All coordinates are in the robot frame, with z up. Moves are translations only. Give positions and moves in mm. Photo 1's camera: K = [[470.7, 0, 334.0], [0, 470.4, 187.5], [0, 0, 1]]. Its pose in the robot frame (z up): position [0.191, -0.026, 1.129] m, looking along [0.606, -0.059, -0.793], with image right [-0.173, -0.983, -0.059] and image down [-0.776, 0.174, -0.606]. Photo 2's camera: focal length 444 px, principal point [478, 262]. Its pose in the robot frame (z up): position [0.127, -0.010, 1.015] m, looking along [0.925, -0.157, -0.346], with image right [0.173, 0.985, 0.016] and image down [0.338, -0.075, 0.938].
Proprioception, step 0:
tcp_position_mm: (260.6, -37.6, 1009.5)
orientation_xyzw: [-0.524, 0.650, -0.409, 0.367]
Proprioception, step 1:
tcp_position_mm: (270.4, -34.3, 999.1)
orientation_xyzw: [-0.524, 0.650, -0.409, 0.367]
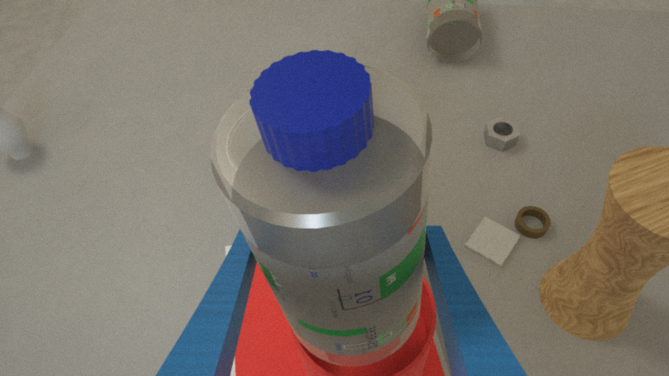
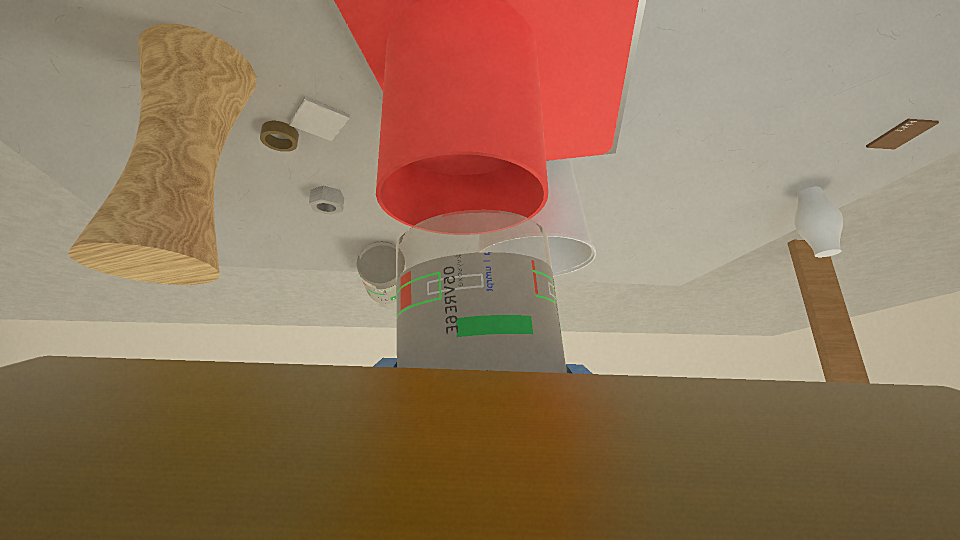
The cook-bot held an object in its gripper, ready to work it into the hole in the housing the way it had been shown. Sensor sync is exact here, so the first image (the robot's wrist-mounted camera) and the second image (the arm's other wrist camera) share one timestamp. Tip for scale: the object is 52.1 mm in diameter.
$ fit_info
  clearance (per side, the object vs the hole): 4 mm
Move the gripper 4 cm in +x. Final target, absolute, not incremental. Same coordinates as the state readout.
(310.4, -34.3, 999.1)
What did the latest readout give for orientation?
[-0.524, 0.650, -0.409, 0.367]
